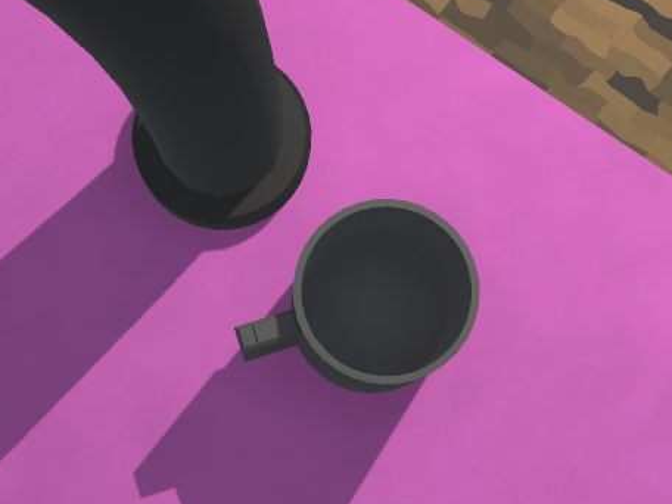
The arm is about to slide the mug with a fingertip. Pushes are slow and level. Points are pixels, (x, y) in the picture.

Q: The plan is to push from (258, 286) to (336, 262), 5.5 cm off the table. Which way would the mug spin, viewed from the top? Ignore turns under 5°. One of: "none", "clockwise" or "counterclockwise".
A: clockwise
